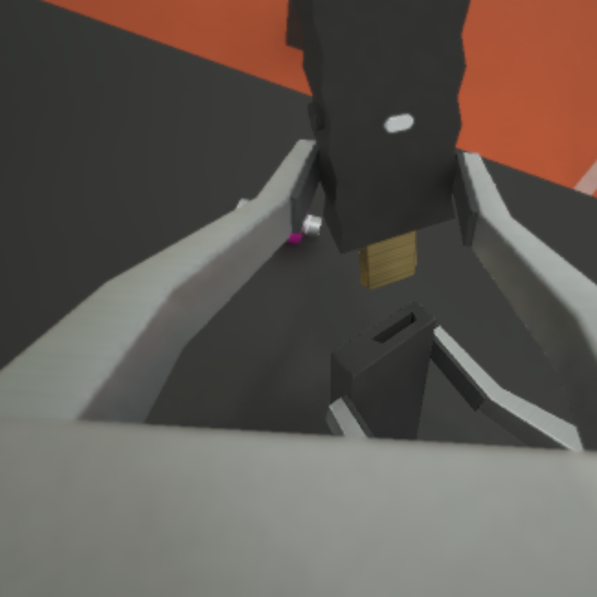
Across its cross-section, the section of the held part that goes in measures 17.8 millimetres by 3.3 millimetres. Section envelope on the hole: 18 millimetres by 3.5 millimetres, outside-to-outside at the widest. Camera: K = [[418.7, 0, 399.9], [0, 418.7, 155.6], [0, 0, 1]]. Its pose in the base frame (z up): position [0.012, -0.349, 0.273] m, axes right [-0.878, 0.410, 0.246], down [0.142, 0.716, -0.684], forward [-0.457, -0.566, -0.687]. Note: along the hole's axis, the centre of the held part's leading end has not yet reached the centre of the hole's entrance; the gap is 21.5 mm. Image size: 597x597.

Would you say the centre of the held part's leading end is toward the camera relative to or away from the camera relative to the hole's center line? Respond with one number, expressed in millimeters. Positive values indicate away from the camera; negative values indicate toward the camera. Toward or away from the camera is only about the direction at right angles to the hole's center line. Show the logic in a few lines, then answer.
Tip at [390, 278], hole at [396, 328]
Gap along the axis ≈ 21.5 mm
Pushed straight in, it lands at [386, 329]
Its miss has a component of 2.6 px toward the camera
Scale that way ≈ 2.49 px/mm
Offset = 2.6 / 2.49 = 1.0 mm
Answer: -1.0

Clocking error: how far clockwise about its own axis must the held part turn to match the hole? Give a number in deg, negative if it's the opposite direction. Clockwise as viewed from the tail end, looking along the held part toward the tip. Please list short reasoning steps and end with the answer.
Across its tip, its midline runs from [365, 287] to [415, 270]
Matched to the hole, that would run from [369, 293] to [410, 265]
So it's rolled about 18° clockwise
Answer: -18

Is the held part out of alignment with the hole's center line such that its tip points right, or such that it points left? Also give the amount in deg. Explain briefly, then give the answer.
Tip at [390, 278]
50 mm back along its center line: [385, 131]
If it were straight, that would be at [405, 124]
The difference has a component of 18.2 px left
At about 4.1 px/mm, that's 18.2 / 4.1 = 4.4 mm
Its tail end leans asin(4.4 / 50) = 5° that way, so its tip points right
Answer: right, 5°

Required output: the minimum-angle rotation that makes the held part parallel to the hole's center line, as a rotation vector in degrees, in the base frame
[2, -7, -3]

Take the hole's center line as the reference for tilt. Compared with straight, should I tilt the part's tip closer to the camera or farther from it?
Closer to the camera.

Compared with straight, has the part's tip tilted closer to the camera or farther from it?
Farther from the camera.

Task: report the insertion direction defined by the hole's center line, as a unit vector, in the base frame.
[0.00, 0.36, -0.93]

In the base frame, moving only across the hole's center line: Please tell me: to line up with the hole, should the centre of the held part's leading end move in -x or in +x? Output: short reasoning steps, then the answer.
Move right ≈ 3.4 mm, along [-0.85, 0.49, 0.19]
Move away from the camera ≈ 1.0 mm, along [-0.53, -0.79, -0.30]
x: 3.4 × -0.85 + 1.0 × -0.53 = -3.4 mm
Answer: -x

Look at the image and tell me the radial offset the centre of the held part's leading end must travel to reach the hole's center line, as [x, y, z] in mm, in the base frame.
[-3.4, 0.8, 0.3]

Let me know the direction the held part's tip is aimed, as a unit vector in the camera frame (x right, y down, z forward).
[0.01, 0.86, 0.52]

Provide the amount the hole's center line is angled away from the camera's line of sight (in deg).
42°

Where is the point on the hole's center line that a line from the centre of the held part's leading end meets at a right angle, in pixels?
[402, 277]
